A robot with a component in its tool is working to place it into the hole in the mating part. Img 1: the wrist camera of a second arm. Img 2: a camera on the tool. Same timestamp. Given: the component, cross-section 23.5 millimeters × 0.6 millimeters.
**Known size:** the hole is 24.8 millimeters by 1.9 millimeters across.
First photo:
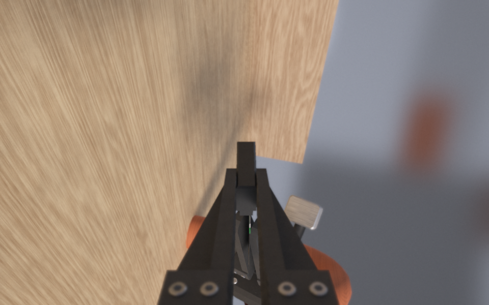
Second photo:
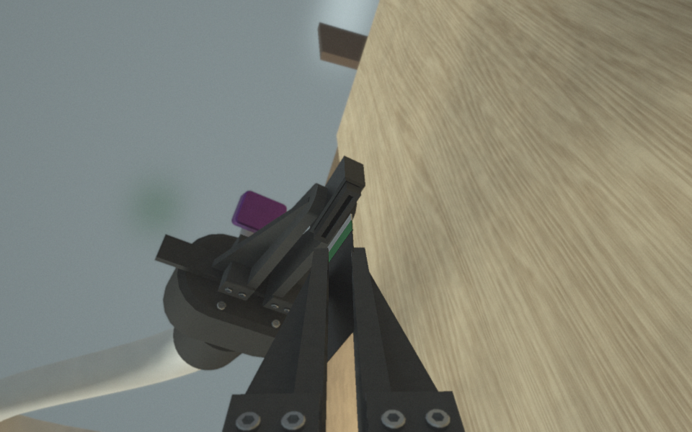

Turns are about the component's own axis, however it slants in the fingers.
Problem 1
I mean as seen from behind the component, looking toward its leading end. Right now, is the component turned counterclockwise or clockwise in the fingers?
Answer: clockwise

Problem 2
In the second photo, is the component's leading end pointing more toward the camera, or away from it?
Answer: away

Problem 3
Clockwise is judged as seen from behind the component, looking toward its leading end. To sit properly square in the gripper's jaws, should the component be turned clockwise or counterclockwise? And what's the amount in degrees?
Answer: counterclockwise, 29 deg
